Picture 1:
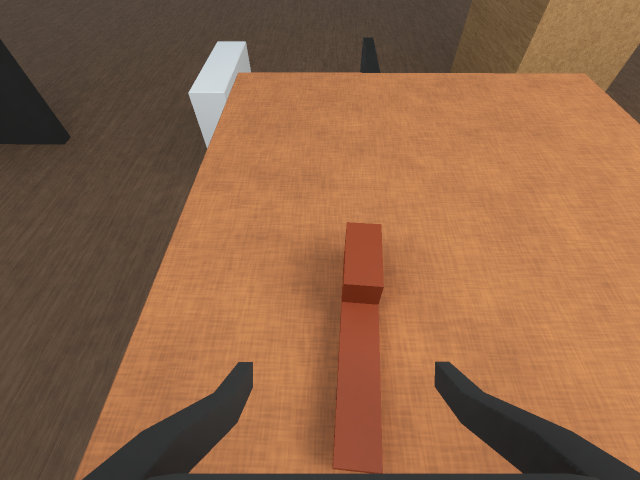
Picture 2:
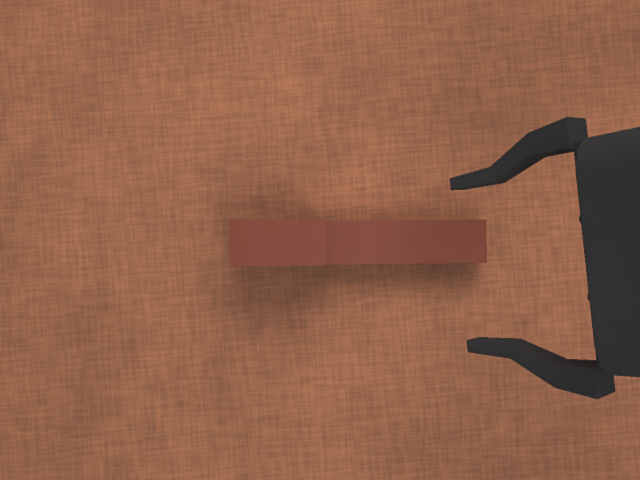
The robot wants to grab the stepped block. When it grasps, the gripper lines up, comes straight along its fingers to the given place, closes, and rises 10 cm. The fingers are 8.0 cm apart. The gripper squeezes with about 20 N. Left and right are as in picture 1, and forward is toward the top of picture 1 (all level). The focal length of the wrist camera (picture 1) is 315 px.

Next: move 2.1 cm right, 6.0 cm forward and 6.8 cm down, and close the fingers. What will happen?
The fingers miss it, and close on air.

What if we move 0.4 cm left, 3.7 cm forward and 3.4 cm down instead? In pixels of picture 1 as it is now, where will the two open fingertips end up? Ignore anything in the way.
(264, 326) and (397, 326)

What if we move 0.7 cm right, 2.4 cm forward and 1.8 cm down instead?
(278, 338) and (428, 337)

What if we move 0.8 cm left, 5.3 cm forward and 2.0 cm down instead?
(256, 291) and (391, 290)
